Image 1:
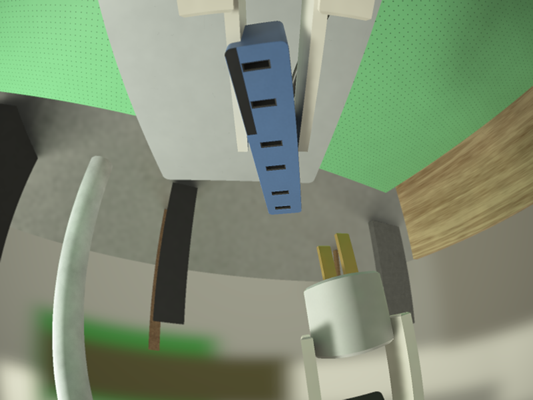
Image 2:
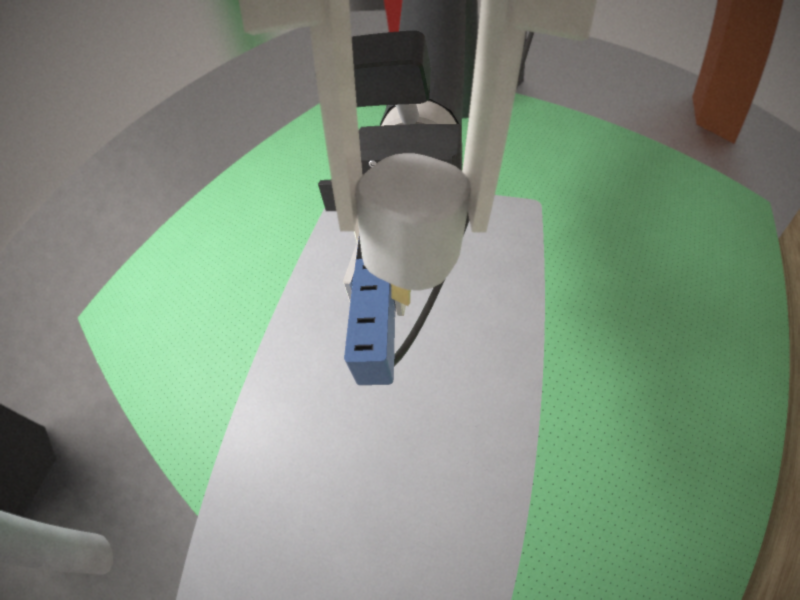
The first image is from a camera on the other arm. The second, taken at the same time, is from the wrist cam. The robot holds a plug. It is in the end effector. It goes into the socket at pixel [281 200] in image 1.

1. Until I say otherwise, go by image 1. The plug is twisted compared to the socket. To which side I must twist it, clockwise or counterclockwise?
Counterclockwise
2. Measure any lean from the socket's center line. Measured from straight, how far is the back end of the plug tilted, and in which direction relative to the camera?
3°, away from the camera
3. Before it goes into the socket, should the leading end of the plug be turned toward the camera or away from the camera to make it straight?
away
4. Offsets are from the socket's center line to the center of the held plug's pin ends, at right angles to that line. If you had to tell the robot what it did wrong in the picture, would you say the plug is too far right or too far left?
I'd say it's too far right.
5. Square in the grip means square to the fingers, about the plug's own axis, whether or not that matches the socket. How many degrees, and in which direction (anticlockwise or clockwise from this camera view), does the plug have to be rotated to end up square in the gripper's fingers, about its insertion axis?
30°, anticlockwise
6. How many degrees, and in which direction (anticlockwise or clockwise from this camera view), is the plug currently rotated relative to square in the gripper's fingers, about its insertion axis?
30°, clockwise
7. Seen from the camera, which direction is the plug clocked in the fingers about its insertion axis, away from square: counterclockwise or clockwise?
clockwise
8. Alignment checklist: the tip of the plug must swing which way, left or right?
right
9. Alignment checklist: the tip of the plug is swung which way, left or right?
left
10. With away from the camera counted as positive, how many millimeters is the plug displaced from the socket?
-2.0 mm
